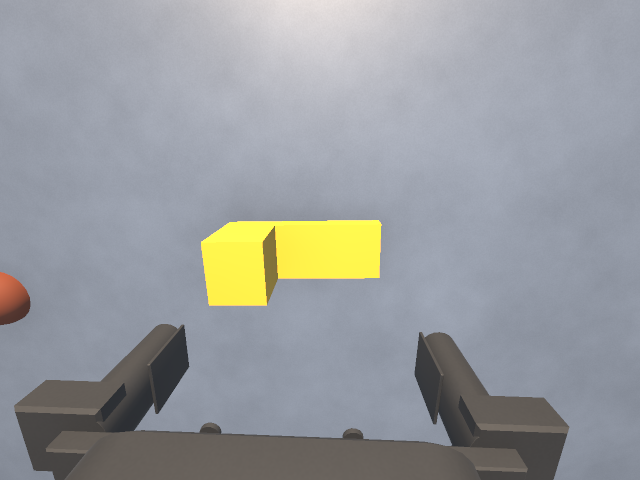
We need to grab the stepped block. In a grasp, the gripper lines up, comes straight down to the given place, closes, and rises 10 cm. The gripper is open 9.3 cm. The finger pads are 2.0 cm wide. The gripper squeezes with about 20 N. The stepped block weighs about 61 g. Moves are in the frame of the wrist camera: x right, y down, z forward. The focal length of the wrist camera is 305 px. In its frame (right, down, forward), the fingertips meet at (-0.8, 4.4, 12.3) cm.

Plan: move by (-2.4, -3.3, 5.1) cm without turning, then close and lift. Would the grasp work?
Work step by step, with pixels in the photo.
Open fingertips: (184, 257) and (346, 261)
Their height above the table: 2.0 cm
Way in: clear.
The fingers overlap it by 2.5 cm from their tips.
Width at the pads: 2.9 cm
Once gripped, the pads press on it head-on.
Weight: about 61 g
Center of mass: (275, 255), 1.5 cm horizontally from the middle of where it's gripped
The pads can hold that.
Answer: Yes

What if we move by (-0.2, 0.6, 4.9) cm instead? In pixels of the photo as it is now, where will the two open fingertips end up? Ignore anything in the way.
(220, 325) and (385, 331)

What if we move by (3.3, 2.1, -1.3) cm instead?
(262, 414) and (519, 424)

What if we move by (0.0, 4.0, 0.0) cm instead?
(187, 444) and (416, 453)

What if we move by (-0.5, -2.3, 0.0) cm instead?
(175, 290) and (405, 296)
